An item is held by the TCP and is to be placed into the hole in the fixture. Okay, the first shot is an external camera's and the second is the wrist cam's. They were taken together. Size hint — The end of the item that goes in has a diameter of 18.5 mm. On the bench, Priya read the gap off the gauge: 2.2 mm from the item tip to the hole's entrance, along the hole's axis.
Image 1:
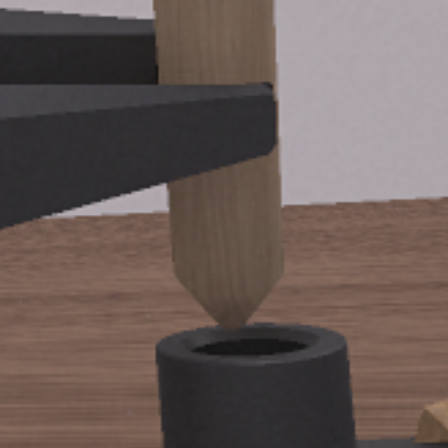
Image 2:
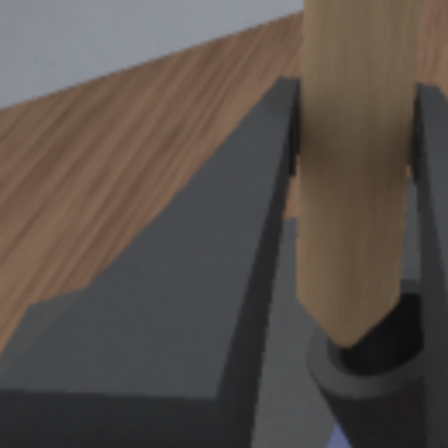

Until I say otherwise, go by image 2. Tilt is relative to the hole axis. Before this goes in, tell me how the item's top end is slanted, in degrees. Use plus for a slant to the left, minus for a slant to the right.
-23°
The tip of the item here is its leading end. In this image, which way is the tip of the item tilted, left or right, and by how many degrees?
Left, 23 degrees
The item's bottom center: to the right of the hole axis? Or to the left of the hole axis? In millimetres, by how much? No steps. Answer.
Left, 7.2 mm
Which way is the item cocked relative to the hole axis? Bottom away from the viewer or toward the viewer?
Away
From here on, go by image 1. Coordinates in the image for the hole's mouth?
(249, 340)
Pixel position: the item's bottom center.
(231, 320)
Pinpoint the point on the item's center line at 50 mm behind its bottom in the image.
(216, 57)
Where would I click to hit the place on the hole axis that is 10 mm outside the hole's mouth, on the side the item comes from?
(244, 280)
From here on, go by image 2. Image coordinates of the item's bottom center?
(345, 336)
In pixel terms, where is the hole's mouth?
(384, 325)
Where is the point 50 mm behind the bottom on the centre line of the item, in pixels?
(357, 93)
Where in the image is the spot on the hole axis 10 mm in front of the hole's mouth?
(363, 284)
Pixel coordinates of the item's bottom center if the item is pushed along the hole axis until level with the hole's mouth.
(349, 345)
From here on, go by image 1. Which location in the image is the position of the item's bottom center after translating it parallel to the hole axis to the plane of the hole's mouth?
(232, 333)
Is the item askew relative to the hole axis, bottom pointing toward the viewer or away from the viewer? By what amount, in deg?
Away, 25°
